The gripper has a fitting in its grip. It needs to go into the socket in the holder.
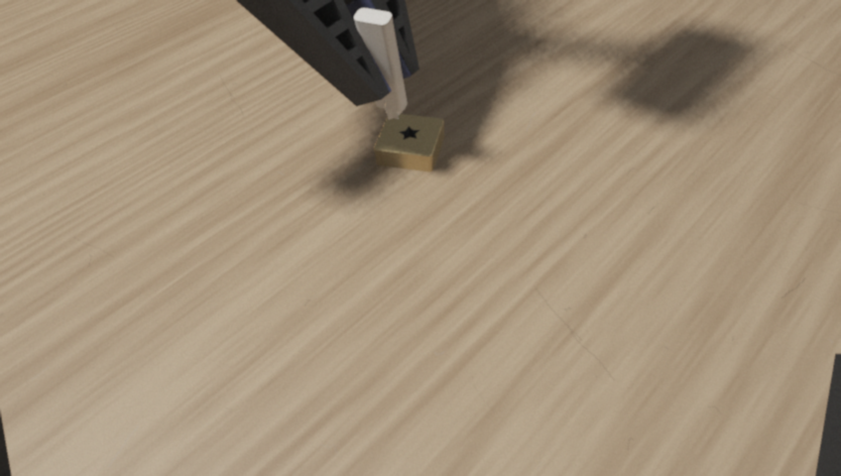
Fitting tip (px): (394, 114)
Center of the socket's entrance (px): (409, 133)
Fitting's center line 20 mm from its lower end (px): (384, 68)
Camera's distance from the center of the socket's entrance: 20.6 cm
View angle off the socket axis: 50 degrees
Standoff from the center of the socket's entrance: 10.8 mm
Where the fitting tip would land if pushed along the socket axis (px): (396, 139)
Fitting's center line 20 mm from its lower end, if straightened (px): (388, 61)

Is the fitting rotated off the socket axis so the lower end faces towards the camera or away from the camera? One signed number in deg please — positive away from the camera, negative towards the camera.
+8

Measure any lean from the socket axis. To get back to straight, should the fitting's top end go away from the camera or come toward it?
Away

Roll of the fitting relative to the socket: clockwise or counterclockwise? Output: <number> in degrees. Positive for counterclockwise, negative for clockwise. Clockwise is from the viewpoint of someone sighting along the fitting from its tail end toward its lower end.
-8

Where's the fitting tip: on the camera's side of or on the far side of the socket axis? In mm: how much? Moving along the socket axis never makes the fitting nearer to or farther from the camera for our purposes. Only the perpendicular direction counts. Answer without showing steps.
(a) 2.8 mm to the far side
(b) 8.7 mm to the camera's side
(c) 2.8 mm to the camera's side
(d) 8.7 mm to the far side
c

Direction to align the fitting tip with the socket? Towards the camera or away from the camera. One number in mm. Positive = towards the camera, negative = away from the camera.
-2.8
